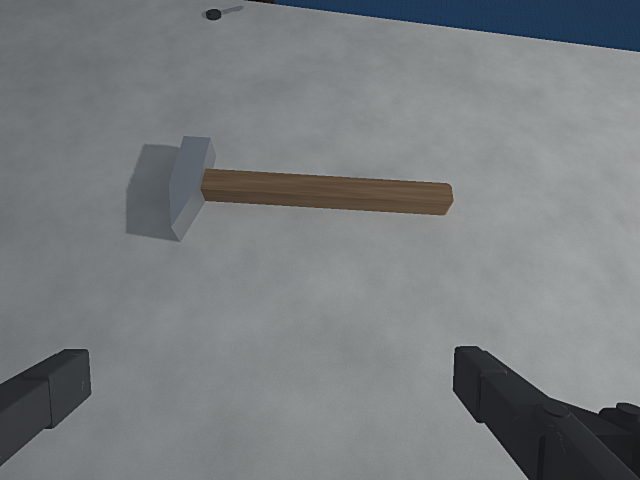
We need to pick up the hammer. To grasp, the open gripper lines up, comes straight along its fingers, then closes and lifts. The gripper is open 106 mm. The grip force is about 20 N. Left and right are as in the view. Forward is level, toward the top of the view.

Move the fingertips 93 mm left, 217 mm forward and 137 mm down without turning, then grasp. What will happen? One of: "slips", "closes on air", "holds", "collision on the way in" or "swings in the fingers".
holds

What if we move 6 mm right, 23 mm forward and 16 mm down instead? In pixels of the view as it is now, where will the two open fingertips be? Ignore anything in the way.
(148, 311) and (443, 310)

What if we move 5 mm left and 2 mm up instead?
(69, 370) and (437, 367)

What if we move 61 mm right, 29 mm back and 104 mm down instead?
(303, 470) and (513, 466)

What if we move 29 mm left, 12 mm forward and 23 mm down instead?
(50, 349) and (348, 347)

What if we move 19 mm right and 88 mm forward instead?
(202, 144) and (462, 147)

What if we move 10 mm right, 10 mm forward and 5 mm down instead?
(139, 341) and (473, 339)

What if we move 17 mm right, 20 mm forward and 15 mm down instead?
(177, 320) and (475, 319)

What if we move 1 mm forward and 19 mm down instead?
(120, 379) and (433, 376)
